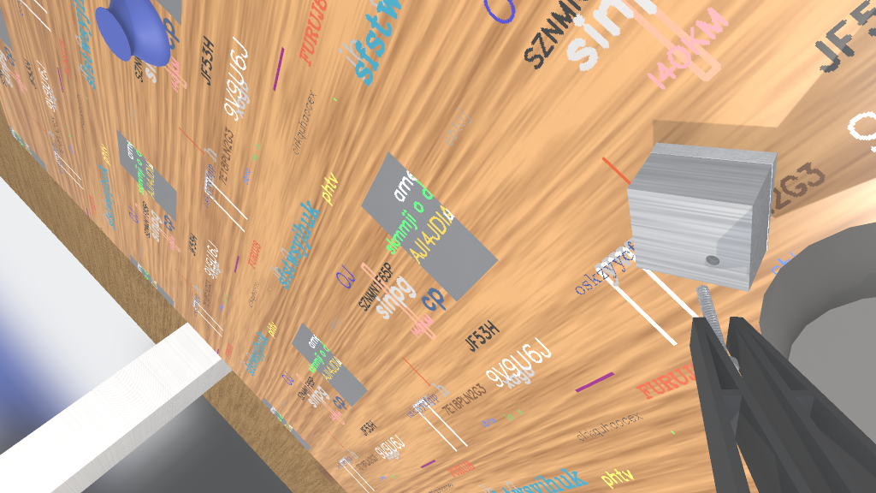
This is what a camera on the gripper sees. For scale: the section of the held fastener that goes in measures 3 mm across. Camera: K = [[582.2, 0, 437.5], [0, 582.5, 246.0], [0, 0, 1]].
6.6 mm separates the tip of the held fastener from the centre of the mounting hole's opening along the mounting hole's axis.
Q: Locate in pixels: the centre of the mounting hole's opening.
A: [712, 260]
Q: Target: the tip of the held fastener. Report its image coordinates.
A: [702, 288]
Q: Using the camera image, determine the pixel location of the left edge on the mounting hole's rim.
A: [706, 257]
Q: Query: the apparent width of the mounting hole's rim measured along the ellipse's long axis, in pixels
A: 14 px
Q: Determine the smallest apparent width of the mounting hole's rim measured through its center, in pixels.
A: 9 px
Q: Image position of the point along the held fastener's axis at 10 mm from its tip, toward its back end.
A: [711, 321]
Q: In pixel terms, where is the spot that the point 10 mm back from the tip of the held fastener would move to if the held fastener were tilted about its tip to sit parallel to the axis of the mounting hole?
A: [688, 316]
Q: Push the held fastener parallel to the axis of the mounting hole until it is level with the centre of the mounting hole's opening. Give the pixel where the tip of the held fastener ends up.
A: [710, 270]
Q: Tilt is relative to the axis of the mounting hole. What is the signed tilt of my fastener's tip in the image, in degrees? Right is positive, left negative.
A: -30°
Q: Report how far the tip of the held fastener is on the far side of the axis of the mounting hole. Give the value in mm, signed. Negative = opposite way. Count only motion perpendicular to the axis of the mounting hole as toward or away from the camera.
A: 4
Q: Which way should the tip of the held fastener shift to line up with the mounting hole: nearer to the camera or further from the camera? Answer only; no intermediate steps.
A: nearer
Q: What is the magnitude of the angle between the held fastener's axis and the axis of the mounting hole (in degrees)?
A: 30°
